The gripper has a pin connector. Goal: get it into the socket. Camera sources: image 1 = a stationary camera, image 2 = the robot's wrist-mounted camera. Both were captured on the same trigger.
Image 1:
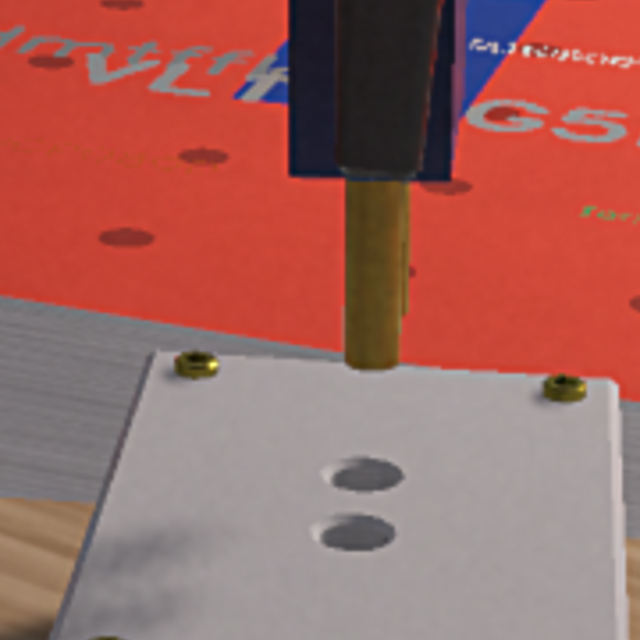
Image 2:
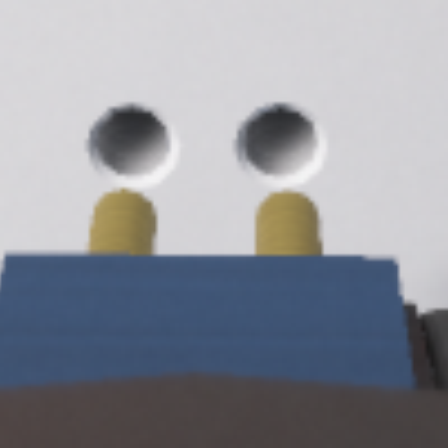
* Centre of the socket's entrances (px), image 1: (358, 502)
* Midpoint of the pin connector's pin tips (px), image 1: (376, 335)
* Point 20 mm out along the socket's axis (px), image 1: (367, 291)
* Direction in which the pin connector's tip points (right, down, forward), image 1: [-0.02, 0.89, 0.45]
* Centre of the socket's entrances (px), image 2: (207, 146)
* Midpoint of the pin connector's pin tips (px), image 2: (205, 218)
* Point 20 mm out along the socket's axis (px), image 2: (205, 254)
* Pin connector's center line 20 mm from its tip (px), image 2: (200, 357)
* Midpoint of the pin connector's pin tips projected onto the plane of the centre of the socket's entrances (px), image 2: (207, 135)
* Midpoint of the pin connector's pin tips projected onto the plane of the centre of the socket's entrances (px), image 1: (369, 503)

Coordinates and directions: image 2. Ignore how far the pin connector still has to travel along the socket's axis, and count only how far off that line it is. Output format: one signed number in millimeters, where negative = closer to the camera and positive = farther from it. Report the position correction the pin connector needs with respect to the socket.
1.0

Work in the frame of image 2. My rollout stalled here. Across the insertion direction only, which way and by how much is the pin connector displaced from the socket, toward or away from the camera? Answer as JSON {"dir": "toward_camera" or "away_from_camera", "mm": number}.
{"dir": "toward_camera", "mm": 1.0}

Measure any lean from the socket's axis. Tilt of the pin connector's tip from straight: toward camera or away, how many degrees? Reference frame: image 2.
Toward, 2°
